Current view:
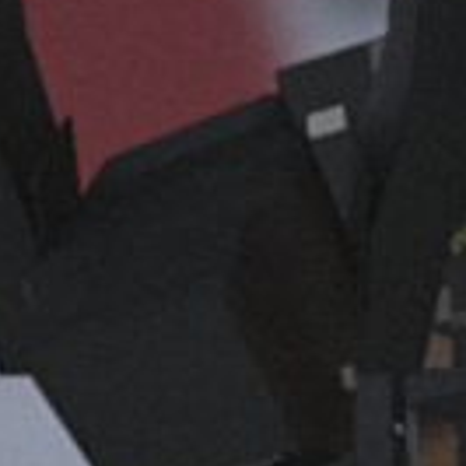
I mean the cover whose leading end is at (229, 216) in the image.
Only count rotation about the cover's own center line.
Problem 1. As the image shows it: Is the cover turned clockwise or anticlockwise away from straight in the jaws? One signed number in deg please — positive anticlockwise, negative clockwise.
23
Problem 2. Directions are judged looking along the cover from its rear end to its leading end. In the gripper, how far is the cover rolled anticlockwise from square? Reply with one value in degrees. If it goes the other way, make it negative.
23
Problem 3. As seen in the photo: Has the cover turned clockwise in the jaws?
No
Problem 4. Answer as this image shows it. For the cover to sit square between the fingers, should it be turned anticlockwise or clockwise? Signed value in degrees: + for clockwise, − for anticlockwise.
23
